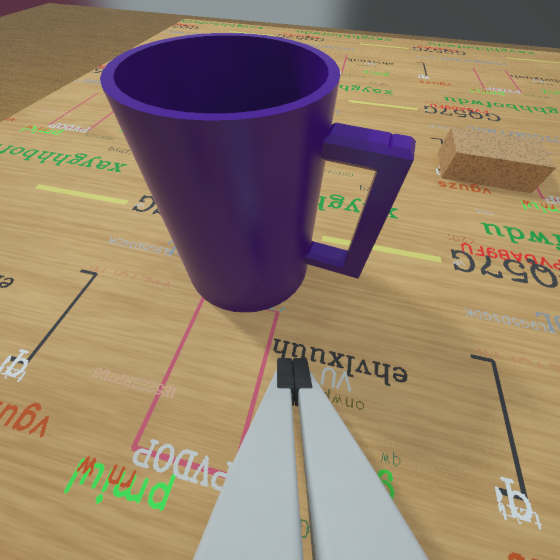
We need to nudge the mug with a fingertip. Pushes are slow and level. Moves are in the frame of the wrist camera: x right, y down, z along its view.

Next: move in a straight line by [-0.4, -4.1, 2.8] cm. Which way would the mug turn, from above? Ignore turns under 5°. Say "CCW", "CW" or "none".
CCW
